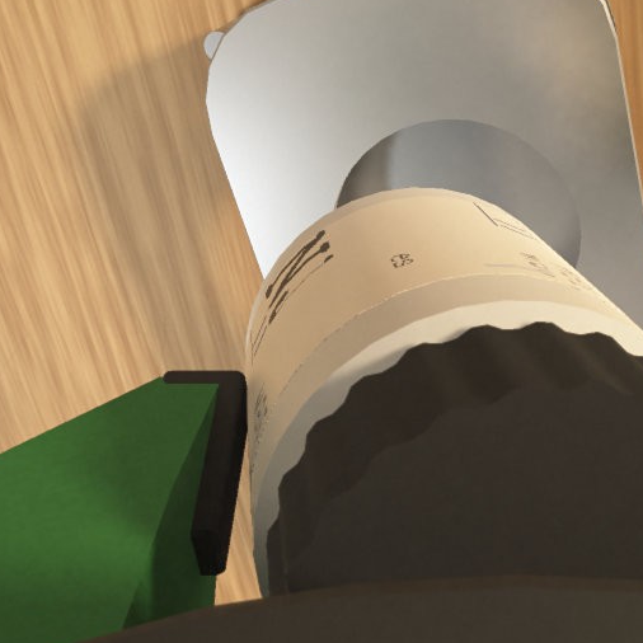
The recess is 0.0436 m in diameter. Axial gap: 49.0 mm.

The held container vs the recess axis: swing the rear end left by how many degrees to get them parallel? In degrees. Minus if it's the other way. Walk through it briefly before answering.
Leading end at [410, 346]
30 mm back along its center line: [461, 454]
If it were straight, that would be at [366, 486]
The difference has a component of 81.2 px right
At about 9.97 px/mm, that's 81.2 / 9.97 = 8.1 mm
Its rear end leans asin(8.1 / 30) = 16° that way, so its leading end points left
Answer: 16
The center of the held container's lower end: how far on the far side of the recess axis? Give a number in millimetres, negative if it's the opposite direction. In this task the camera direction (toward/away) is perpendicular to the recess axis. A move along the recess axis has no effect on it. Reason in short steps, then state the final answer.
Leading end at [410, 346], recess at [454, 243]
Gap along the axis ≈ 49.0 mm
Pushed straight in, it lands at [453, 210]
Its miss has a component of 31.1 px to the near side
Scale that way ≈ 5.41 px/mm
Offset = 31.1 / 5.41 = 5.7 mm
Answer: -5.7
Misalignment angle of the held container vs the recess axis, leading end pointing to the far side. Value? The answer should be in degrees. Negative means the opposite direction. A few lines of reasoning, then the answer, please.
Leading end at [410, 346]
30 mm back along its center line: [461, 454]
If it were straight, that would be at [366, 486]
The difference has a component of 48.1 px to the near side
At about 8.06 px/mm, that's 48.1 / 8.06 = 6.0 mm
Its rear end leans asin(6.0 / 30) = 12° that way, so its leading end points to the far side
Answer: 12
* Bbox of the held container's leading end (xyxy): [261, 200, 552, 476]
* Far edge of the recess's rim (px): [422, 347]
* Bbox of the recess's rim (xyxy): [332, 119, 580, 352]
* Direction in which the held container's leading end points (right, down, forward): [-0.17, -0.36, 0.92]
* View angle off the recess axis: 23°
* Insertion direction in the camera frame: [0.15, -0.47, 0.87]
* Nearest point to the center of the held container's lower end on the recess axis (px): [412, 386]
